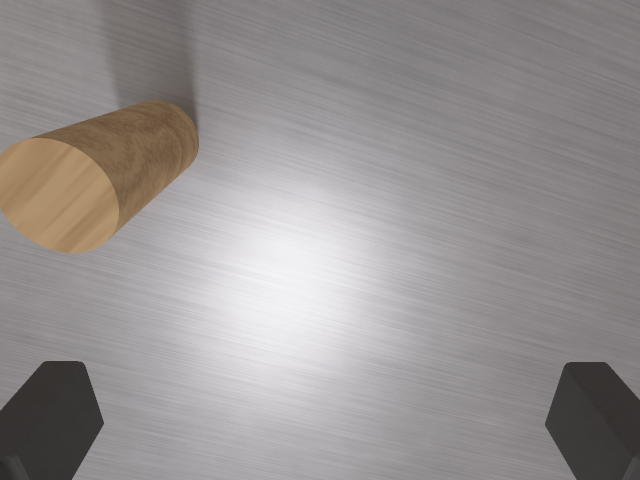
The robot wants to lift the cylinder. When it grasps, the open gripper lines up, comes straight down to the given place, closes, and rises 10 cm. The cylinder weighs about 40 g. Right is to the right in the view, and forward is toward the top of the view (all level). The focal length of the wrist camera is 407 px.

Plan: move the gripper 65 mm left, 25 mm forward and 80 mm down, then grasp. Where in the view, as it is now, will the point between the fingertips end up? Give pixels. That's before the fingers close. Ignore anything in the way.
(143, 169)

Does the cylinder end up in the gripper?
Yes

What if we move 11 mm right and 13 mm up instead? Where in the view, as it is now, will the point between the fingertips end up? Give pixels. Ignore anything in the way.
(384, 451)

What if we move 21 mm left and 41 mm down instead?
(252, 287)

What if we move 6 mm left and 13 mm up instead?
(288, 450)
